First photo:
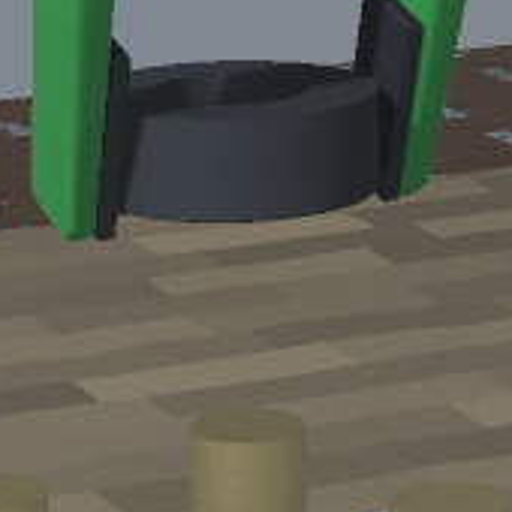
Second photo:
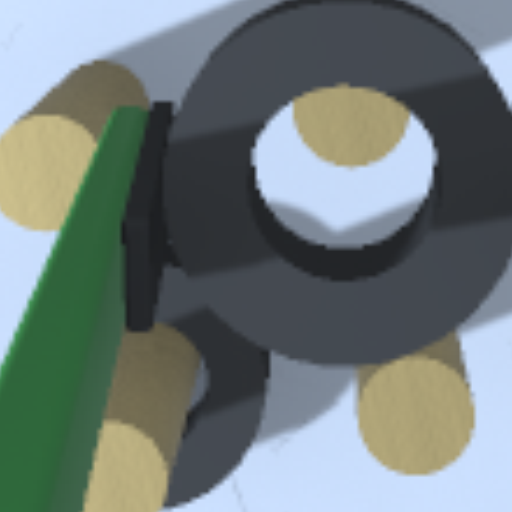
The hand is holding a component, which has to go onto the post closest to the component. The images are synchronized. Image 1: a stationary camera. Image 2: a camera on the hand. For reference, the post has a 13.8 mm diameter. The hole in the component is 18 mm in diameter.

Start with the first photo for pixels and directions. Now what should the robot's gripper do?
It's lined up and straight, so push it straight on.
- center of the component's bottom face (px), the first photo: [233, 188]
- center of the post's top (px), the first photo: [247, 425]
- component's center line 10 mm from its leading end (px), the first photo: [230, 103]
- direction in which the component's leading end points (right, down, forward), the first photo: [0.02, 0.95, 0.32]
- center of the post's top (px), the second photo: [351, 109]
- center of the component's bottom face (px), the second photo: [344, 157]
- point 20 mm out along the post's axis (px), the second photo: [352, 143]
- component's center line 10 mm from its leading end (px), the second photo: [344, 179]
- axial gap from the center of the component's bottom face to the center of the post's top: 28.8 mm
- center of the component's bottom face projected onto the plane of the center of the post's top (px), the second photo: [344, 105]
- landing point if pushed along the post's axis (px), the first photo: [239, 425]
